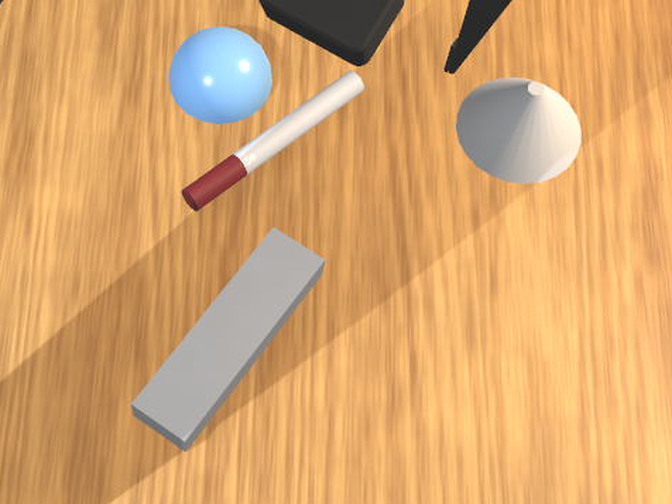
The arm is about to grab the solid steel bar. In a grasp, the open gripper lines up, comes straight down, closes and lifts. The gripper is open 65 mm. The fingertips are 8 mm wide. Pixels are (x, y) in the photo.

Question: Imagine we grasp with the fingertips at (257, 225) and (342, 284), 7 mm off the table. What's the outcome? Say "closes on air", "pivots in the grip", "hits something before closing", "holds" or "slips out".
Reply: pivots in the grip
